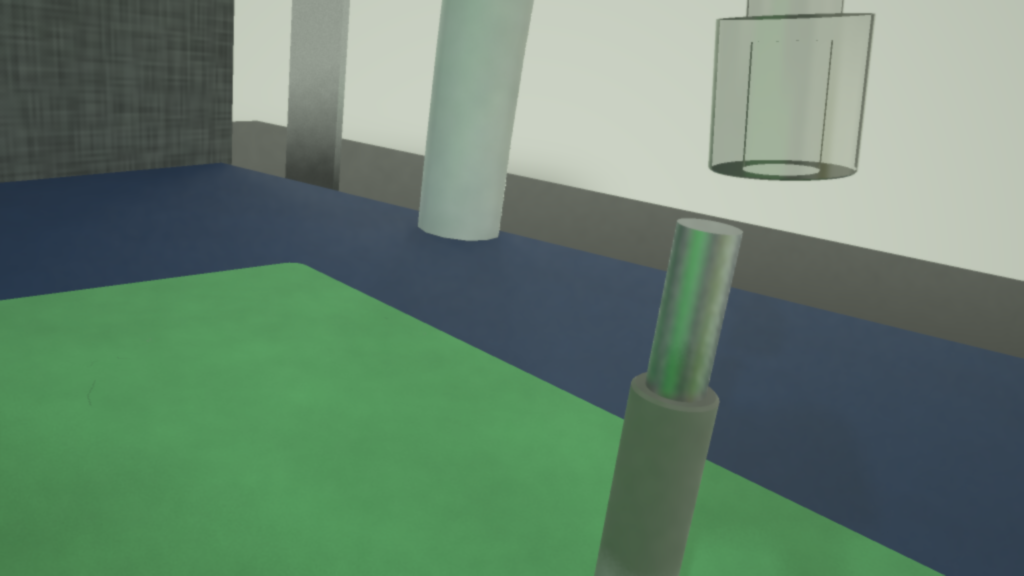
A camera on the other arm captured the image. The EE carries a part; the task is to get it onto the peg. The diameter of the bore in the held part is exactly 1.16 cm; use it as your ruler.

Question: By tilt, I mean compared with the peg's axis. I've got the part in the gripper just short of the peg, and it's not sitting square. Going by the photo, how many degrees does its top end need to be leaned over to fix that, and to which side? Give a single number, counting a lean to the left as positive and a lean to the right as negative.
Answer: -8°
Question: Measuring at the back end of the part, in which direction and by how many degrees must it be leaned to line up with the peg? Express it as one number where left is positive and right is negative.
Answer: -8°
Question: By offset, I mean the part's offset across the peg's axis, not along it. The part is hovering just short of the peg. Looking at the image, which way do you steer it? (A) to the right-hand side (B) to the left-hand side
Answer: B
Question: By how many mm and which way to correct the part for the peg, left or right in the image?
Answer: 9 mm left
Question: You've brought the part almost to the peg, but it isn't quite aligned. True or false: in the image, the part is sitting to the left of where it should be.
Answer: False
